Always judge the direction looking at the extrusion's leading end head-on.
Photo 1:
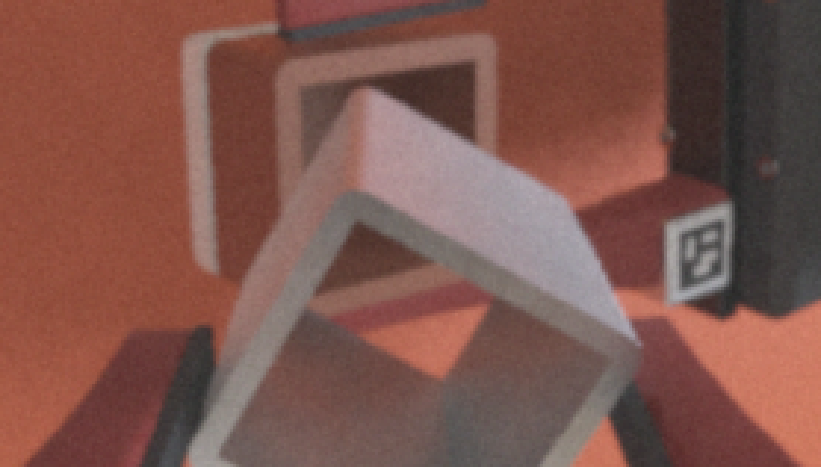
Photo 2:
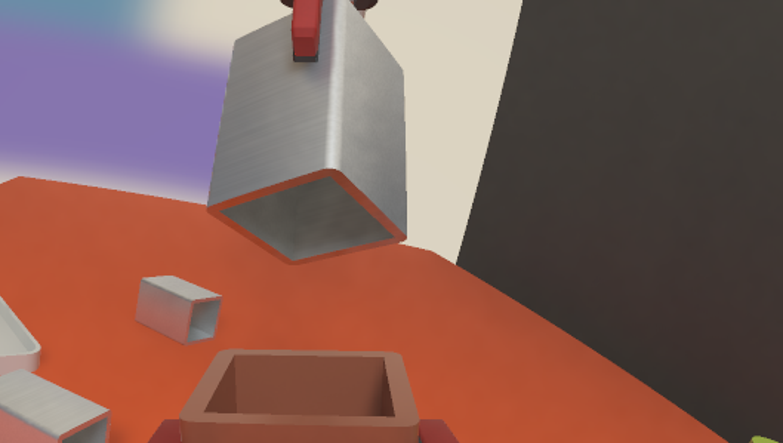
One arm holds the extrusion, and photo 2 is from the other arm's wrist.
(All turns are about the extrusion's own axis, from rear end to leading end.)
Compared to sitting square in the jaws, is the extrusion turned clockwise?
no
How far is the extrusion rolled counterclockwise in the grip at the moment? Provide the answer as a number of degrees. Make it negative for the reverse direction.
31
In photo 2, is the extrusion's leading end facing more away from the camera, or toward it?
toward
